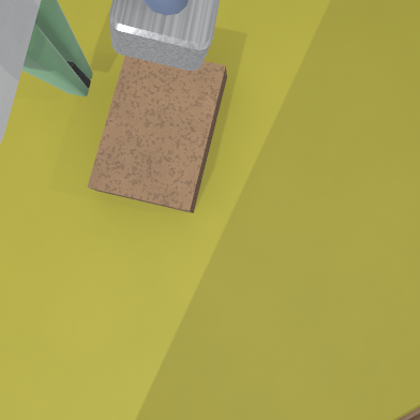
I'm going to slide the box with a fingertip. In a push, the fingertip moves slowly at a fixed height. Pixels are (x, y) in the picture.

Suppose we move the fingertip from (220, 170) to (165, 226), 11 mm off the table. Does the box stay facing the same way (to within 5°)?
No
